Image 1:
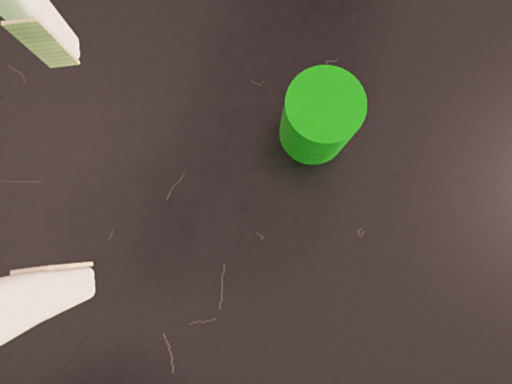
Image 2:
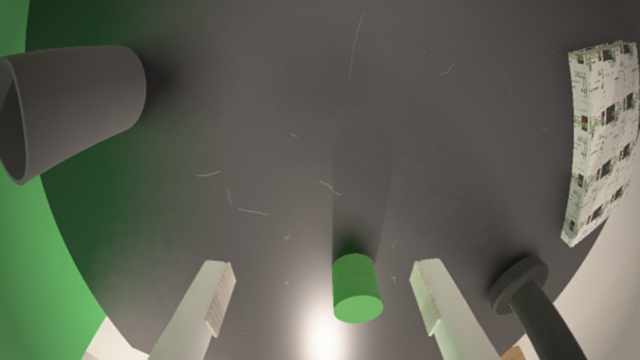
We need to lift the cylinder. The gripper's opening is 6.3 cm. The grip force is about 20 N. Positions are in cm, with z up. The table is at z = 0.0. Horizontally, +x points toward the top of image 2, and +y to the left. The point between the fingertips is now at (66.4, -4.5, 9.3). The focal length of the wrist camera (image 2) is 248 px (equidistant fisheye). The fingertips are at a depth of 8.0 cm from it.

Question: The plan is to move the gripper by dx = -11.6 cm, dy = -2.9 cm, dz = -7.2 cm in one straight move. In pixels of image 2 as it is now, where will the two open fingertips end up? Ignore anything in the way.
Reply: (318, 305) and (390, 301)

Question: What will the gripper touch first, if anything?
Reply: Nothing

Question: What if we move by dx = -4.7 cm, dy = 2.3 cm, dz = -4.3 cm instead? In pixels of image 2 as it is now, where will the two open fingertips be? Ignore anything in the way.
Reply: (232, 272) and (335, 275)

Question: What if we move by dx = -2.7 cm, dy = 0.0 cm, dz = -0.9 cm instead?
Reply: (251, 299) and (392, 298)

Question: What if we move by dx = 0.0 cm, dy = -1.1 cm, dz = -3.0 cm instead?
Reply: (275, 224) and (415, 222)
